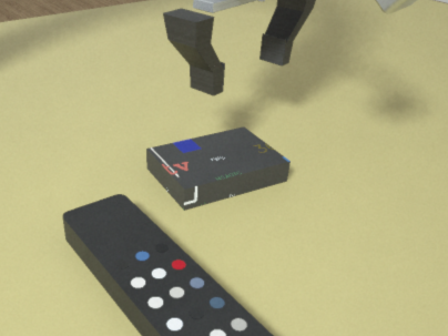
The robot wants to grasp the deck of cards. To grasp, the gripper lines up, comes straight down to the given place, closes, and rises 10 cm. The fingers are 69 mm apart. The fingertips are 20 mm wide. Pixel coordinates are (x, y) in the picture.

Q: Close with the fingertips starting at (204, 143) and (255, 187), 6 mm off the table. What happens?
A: It's held firmly, and lifts cleanly.
